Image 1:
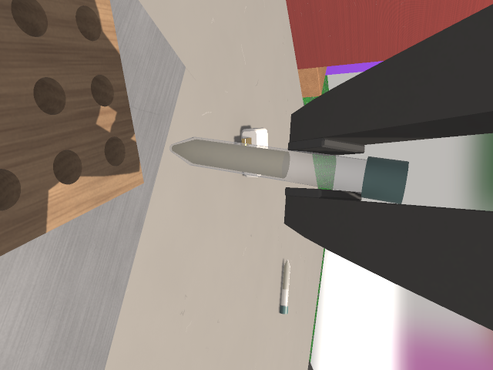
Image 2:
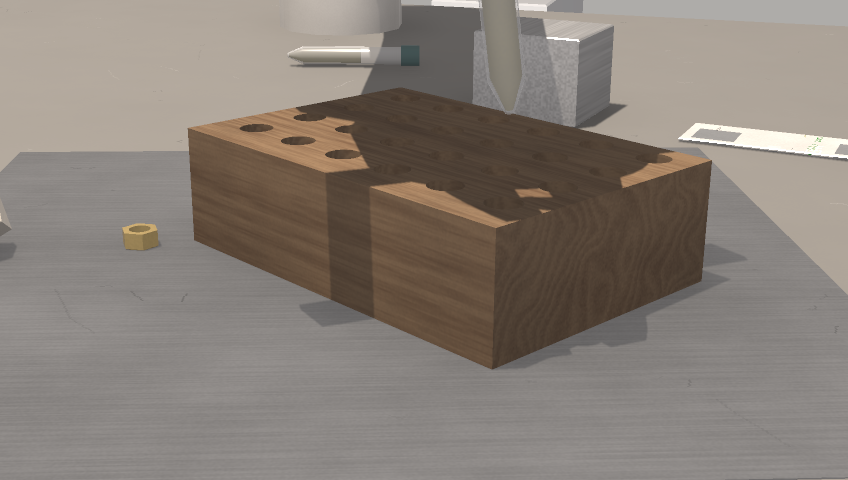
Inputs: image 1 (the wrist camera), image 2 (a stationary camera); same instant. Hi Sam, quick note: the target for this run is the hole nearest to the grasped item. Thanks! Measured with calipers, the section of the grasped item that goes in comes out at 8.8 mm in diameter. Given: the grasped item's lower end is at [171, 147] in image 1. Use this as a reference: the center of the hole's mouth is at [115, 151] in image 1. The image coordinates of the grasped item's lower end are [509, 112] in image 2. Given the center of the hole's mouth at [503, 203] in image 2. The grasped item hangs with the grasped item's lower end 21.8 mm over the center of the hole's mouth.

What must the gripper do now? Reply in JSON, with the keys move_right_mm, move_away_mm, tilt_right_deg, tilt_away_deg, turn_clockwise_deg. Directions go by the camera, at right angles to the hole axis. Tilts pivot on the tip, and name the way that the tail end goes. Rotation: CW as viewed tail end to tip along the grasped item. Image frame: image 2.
{"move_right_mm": -0.8, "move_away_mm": -0.3, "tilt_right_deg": 7, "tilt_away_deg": 4, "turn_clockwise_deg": 0}
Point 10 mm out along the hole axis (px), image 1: [140, 151]
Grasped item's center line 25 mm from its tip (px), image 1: [245, 158]
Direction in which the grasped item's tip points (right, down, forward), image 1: [-0.92, -0.16, 0.36]
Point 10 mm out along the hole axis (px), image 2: [504, 162]
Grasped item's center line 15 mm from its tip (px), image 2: [503, 49]
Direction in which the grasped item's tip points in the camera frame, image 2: [0.12, 0.92, 0.38]
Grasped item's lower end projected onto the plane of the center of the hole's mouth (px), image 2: [507, 202]
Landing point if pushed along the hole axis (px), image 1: [115, 149]
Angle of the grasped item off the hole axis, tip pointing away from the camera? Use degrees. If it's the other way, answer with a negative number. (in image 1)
+1
